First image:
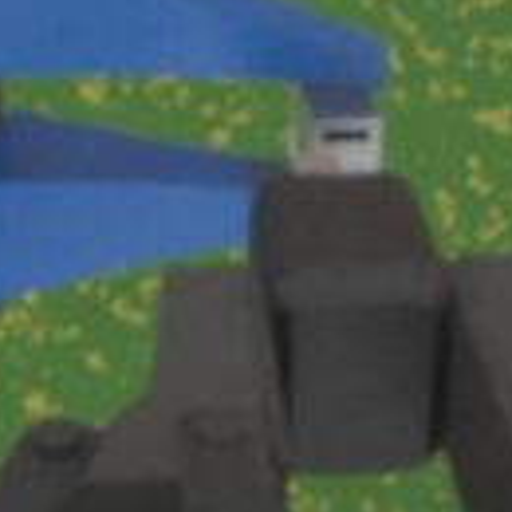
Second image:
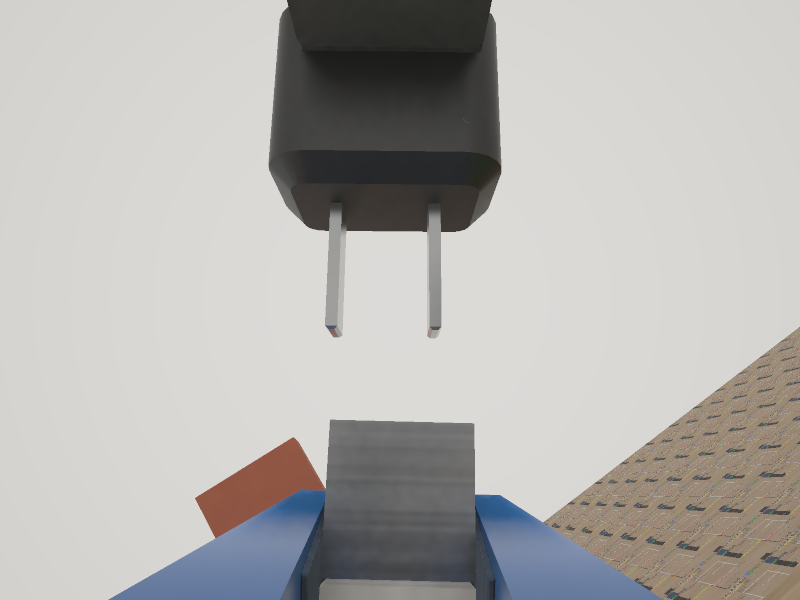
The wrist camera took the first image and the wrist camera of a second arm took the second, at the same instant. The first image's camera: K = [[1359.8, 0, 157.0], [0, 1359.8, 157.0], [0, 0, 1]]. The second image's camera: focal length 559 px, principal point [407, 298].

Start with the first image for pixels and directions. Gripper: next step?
Shift the grasped mains plug 6 mm right and 4 mm away from the camera. Then slide it straight in.
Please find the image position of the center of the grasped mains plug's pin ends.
[311, 197]
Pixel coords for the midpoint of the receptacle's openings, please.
[345, 173]
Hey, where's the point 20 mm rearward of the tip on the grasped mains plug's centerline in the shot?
[331, 274]
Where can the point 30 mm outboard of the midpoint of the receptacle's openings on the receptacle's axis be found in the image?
[383, 288]
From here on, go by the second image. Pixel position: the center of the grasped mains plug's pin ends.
[384, 334]
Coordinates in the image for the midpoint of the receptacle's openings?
[402, 423]
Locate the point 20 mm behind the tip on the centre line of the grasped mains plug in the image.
[386, 189]
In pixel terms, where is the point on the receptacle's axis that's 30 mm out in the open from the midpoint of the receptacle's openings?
[407, 215]
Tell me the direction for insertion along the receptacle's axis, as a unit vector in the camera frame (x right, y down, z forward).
[-0.02, 0.96, -0.27]
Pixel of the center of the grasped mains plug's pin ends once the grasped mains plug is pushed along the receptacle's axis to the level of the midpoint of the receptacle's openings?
[380, 420]
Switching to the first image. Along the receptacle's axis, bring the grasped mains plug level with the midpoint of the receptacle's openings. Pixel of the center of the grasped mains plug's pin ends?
[301, 160]
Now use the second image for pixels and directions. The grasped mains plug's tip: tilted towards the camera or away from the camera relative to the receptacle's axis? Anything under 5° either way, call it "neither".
neither
